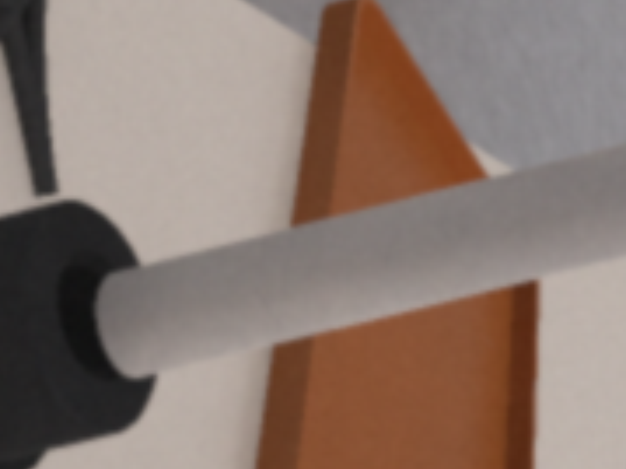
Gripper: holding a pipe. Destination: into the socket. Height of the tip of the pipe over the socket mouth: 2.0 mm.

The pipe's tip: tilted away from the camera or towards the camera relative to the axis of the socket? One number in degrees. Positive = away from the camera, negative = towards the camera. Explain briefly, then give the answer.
Tip at (127, 324)
30 mm back along its center line: (426, 249)
If it were straight, that would be at (426, 249)
The difference has a component of 0.0 px away from the camera
At about 3.89 px/mm, that's 0.0 / 3.89 = 0.0 mm
Its back end leans asin(0.0 / 30) = 0° that way
=> 0
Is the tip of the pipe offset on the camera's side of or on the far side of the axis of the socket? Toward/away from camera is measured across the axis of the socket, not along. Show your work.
Tip at (127, 324), socket at (96, 314)
Gap along the axis ≈ 2.0 mm
Pushed straight in, it lands at (107, 329)
Its miss has a component of 6.6 px away from the camera
Scale that way ≈ 5.64 px/mm
Offset = 6.6 / 5.64 = 1.2 mm
=> Far side
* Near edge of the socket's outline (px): (67, 322)
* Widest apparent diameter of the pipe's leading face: 107 px
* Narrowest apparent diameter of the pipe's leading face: 56 px
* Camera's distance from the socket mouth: 20.1 cm
